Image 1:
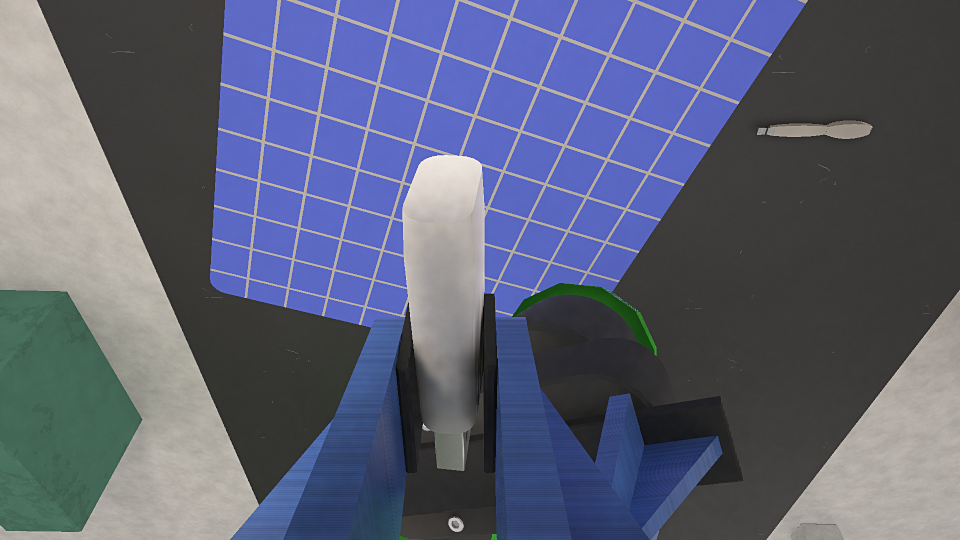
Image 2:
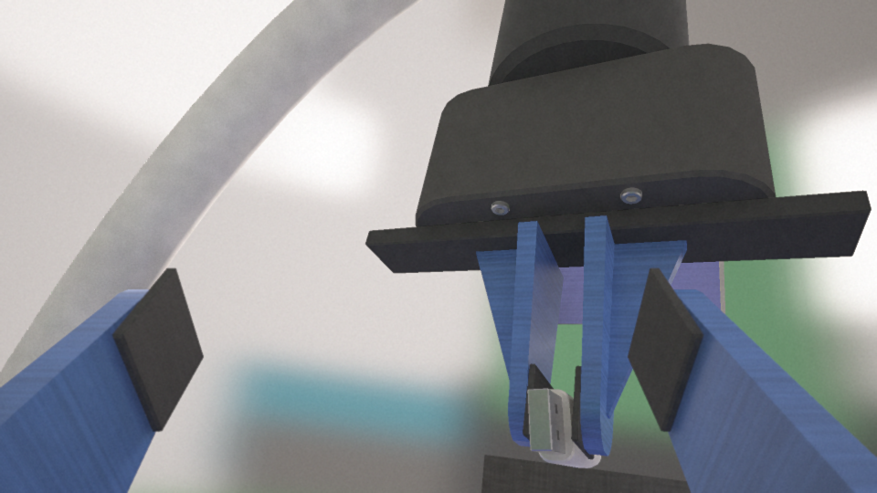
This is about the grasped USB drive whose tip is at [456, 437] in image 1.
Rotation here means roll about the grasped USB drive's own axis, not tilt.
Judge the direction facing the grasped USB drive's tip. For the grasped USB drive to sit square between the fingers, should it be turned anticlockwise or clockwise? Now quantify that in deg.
6.3° clockwise
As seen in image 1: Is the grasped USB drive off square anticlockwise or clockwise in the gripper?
Clockwise
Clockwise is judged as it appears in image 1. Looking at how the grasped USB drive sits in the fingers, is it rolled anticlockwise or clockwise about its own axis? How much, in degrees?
6.3° clockwise
